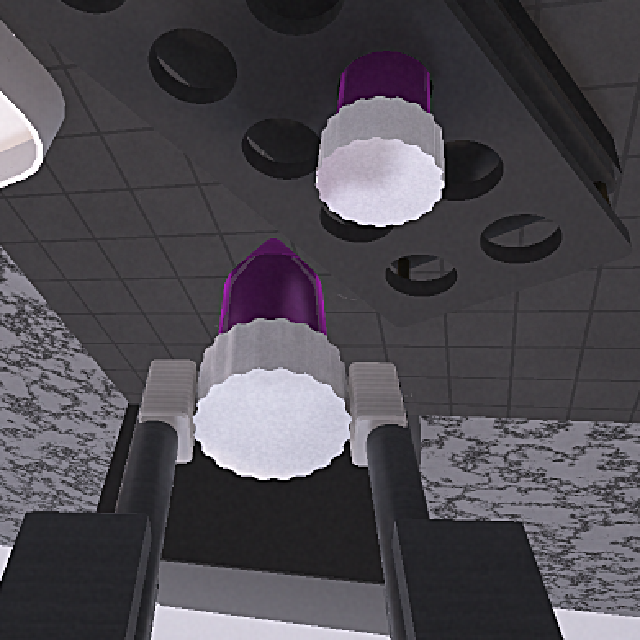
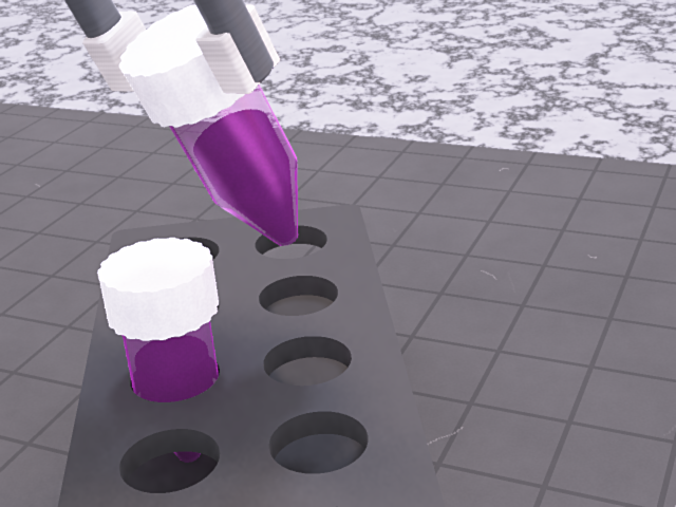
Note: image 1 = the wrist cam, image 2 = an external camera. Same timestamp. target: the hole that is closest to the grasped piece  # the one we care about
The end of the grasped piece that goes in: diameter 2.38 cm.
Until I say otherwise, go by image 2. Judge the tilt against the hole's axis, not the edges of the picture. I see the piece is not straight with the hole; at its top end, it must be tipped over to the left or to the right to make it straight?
It must be tipped to the right.
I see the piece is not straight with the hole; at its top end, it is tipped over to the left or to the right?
It is tipped to the left.
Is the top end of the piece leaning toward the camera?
Yes
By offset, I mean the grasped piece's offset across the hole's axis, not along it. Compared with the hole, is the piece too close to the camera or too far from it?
Too far
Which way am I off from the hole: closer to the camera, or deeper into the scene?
Deeper into the scene.
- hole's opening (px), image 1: [282, 150]
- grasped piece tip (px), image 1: [273, 247]
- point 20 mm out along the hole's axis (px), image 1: [272, 198]
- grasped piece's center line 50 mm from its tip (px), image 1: [272, 377]
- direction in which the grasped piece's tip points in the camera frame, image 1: [0.03, -0.53, 0.85]
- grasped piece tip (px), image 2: [287, 238]
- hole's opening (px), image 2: [307, 360]
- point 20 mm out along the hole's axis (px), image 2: [300, 298]
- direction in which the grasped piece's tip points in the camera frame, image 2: [0.37, 0.71, 0.59]
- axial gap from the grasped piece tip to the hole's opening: 37 mm
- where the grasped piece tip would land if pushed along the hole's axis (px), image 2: [300, 356]
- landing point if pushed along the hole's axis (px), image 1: [290, 151]
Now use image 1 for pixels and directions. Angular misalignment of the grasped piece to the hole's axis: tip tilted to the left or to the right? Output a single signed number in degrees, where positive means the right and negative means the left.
-5
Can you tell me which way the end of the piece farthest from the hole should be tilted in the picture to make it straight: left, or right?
Left
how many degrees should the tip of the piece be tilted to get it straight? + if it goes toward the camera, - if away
+20°
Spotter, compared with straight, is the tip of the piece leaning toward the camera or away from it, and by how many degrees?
Away from the camera, 20°
